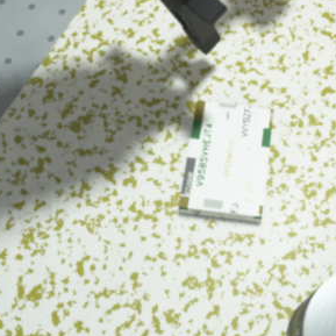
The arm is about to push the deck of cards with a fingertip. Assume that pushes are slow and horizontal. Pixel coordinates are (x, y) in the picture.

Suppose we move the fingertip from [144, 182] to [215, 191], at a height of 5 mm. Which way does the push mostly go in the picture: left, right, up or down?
right

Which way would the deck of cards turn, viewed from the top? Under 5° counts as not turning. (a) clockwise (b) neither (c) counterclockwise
c
